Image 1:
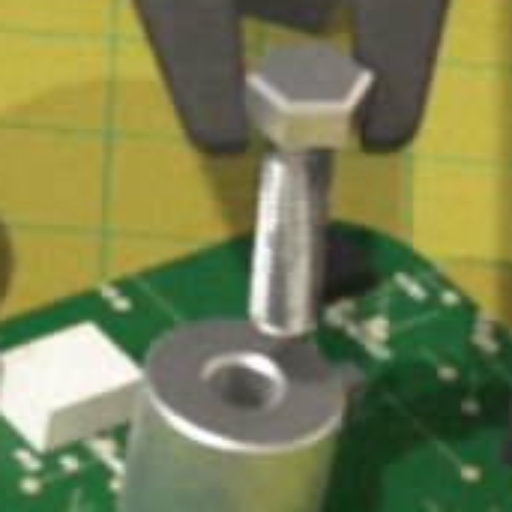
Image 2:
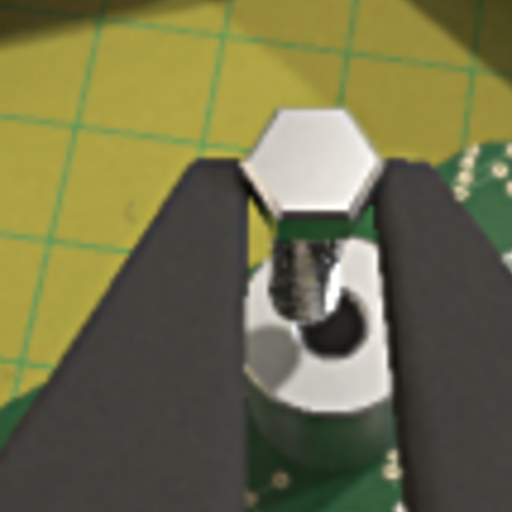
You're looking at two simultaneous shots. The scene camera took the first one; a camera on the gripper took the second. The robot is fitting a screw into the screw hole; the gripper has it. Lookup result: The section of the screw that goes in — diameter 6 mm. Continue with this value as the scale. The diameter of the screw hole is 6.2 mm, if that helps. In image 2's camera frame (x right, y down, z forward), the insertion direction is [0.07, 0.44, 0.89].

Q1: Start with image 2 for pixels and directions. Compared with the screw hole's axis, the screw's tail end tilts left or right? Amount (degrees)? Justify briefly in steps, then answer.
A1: Tip at [302, 294]
20 mm back along its center line: [310, 198]
If it were straight, that would be at [290, 198]
The difference has a component of 19.9 px right
At about 12.91 px/mm, that's 19.9 / 12.91 = 1.5 mm
Its tail end leans asin(1.5 / 20) = 4° that way, so its tip points left
Answer: 4° right
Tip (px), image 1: [283, 315]
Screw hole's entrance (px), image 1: [244, 381]
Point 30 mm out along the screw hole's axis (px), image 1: [299, 113]
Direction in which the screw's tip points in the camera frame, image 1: [0.02, 0.80, 0.60]
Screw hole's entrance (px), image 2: [331, 322]
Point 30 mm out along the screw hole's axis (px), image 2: [318, 182]
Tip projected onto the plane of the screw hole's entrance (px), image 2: [305, 325]
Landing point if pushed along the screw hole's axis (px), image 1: [269, 381]
